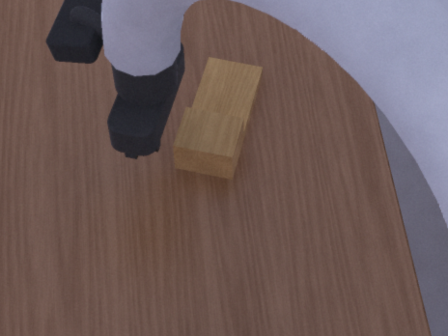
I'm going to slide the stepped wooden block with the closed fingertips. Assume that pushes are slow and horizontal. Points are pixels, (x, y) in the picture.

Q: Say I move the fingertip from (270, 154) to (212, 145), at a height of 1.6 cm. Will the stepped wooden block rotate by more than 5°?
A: Yes.
